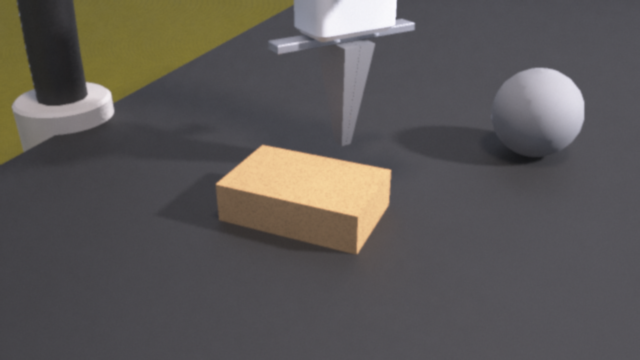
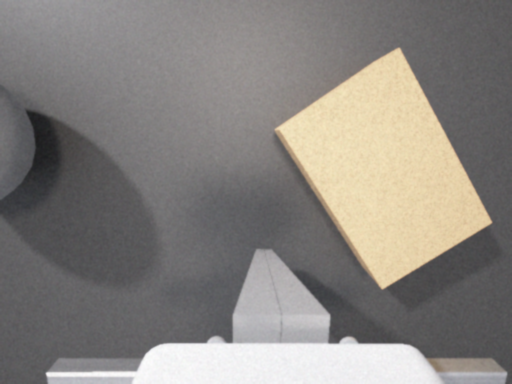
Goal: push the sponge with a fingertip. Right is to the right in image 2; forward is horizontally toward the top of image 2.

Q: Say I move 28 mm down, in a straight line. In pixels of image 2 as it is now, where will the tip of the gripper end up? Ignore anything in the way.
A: (261, 240)

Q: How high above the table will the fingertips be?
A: -8 mm

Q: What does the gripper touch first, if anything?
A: The table
